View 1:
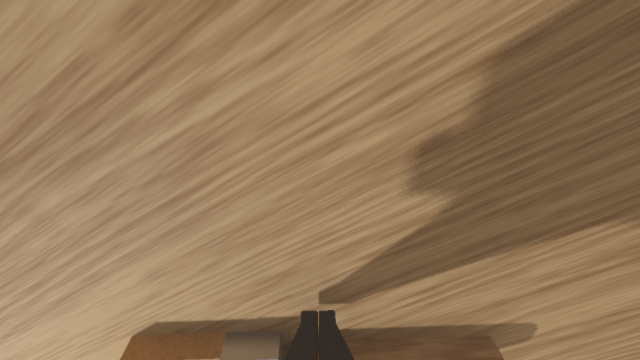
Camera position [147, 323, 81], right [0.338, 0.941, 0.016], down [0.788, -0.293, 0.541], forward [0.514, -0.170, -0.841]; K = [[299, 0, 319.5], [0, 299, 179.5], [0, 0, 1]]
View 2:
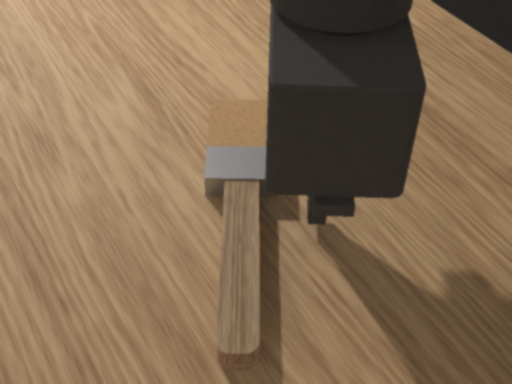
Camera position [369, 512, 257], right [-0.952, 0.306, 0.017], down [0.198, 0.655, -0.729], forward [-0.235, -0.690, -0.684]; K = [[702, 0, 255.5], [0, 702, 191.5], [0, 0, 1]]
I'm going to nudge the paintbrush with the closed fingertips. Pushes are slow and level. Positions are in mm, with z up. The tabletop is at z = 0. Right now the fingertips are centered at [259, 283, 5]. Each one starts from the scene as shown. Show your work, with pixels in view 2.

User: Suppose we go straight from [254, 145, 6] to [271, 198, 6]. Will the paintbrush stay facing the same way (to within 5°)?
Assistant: Center of mass: [241, 191]
Path: [244, 67] to [243, 120]
The line of the push goes through the center of mass.
That leaves almost no lever to turn it.
Answer: Yes.

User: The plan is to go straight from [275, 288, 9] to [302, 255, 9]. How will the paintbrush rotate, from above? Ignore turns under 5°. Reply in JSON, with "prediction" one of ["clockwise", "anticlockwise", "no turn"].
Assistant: Center of mass: [241, 191]
Path: [289, 223] to [218, 190]
Looking along the push, its line passes 8 mm left of the center of mass.
Pushing on the left turns it clockwise.
Answer: {"prediction": "clockwise"}

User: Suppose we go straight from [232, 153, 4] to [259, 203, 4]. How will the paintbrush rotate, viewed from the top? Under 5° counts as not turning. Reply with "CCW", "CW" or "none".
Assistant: Center of mass: [241, 191]
Path: [280, 71] to [265, 124]
Looking along the push, its line passes 2 mm left of the center of mass.
That leaves almost no lever to turn it.
Answer: none

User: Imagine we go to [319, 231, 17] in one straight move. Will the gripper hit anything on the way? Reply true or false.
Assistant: Path of the gripper's tip: [316, 214] to [174, 155]
Height above the table: 5 mm to 17 mm
After 27 mm, a finger hits the paintbrush at [258, 199].
Answer: true

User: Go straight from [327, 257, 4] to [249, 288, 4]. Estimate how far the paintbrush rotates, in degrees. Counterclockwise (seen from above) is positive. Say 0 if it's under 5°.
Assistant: Center of mass: [241, 191]
Path: [172, 209] to [337, 219]
Looking along the push, its line passes 14 mm right of the center of mass.
Pushing on the right turns it counterclockwise.
Answer: 38

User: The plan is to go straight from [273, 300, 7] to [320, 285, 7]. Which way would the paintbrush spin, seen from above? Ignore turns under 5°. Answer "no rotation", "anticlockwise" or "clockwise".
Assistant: Center of mass: [241, 191]
Path: [301, 242] to [199, 241]
Looking along the push, its line passes 37 mm left of the center of mass.
Pushing on the left turns it clockwise.
Answer: clockwise
